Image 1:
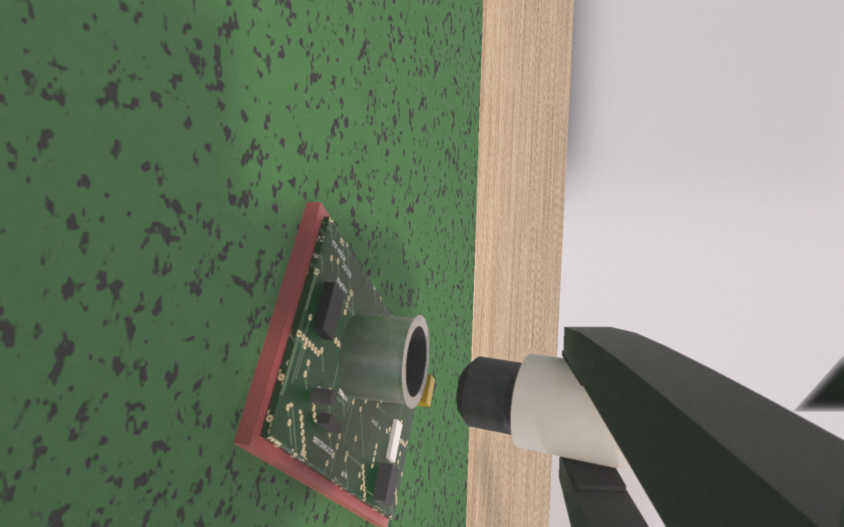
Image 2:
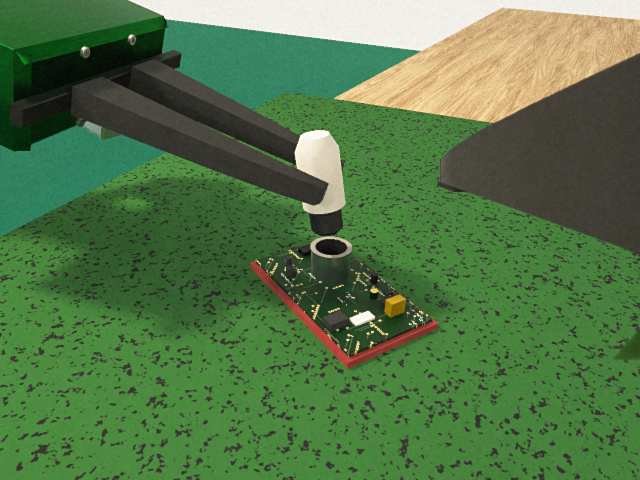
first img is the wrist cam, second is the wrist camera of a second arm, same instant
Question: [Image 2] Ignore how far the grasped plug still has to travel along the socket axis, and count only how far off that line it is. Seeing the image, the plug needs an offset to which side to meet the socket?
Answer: The right
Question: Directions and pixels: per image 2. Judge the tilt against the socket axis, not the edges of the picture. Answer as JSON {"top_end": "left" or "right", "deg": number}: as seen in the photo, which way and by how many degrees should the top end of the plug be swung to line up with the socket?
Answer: {"top_end": "right", "deg": 9}
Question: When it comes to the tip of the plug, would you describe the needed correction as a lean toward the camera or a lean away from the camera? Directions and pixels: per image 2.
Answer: Away
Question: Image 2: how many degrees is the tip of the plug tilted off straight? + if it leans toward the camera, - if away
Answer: +2°
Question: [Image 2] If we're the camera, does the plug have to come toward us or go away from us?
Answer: away from us
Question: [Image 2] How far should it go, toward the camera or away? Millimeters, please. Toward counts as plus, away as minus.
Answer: -5 mm
